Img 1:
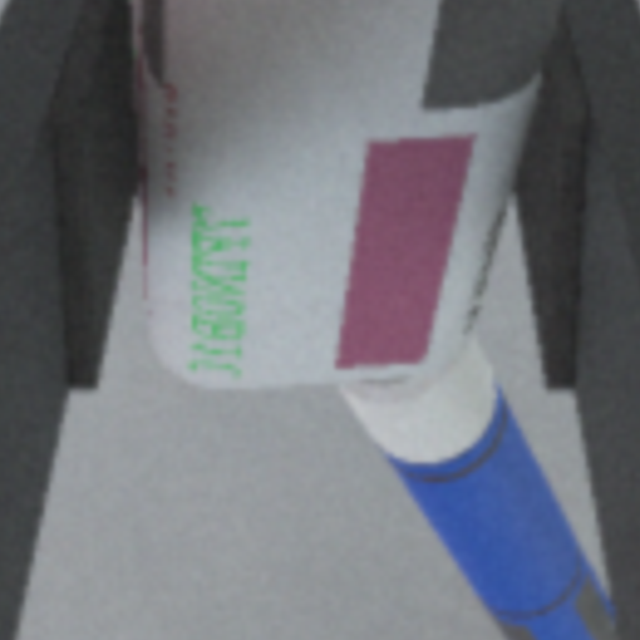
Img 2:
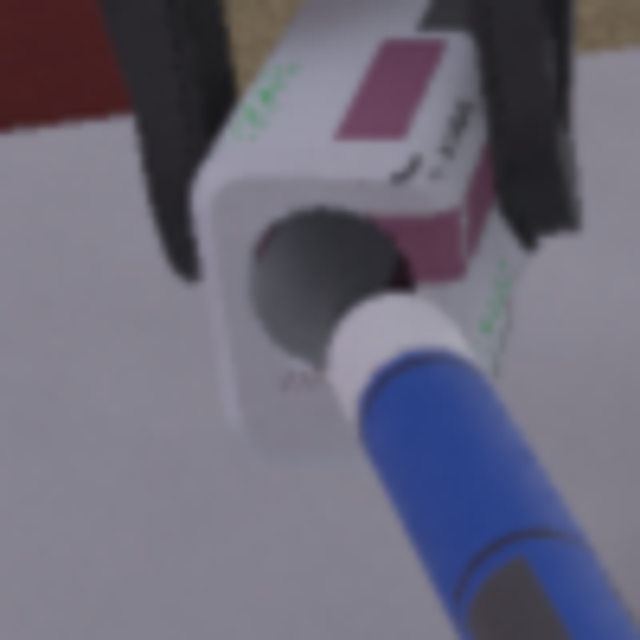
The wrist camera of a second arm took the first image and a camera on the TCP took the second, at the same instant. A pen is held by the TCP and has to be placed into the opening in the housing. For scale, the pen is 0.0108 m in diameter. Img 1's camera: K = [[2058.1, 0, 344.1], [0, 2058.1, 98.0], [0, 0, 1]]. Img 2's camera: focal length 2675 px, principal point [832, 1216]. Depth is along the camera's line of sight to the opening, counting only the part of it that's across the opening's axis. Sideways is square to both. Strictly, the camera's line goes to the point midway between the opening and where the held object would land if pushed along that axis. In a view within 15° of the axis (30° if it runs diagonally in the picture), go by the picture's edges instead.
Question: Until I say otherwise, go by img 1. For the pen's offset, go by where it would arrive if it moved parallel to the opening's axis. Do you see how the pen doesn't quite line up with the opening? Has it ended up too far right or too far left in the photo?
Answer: It's ended up too far right.
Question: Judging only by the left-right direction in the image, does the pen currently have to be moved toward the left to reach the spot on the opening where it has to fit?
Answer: Yes
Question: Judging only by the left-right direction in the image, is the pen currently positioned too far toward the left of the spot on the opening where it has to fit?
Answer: No
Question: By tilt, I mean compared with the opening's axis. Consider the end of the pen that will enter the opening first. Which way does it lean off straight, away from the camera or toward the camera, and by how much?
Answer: Toward the camera, 3.3°
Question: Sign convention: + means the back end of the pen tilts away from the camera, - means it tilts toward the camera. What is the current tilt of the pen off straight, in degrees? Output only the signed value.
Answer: +3.3
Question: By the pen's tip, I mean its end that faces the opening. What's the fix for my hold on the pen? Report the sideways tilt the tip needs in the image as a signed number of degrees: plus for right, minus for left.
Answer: 19.8°
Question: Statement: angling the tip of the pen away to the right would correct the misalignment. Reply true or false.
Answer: true
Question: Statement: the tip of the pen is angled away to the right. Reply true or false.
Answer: false
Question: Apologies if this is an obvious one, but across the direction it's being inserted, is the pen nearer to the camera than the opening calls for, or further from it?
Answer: further
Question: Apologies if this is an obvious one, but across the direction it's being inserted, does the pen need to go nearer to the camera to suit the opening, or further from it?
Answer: nearer
